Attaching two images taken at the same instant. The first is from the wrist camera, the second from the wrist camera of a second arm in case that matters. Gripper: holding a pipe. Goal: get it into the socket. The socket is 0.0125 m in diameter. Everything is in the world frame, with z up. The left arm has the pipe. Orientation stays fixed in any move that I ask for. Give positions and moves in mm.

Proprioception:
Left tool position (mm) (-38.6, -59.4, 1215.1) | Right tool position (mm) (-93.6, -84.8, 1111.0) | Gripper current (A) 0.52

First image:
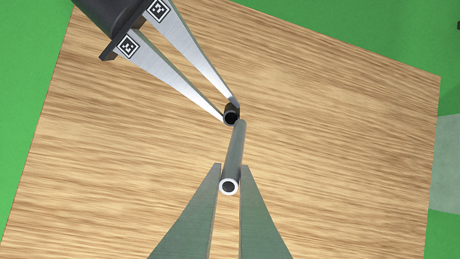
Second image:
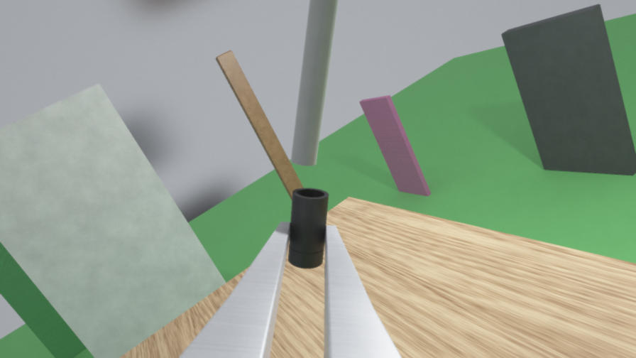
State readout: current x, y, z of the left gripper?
(-38.6, -59.4, 1215.1)
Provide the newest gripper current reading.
0.52 A
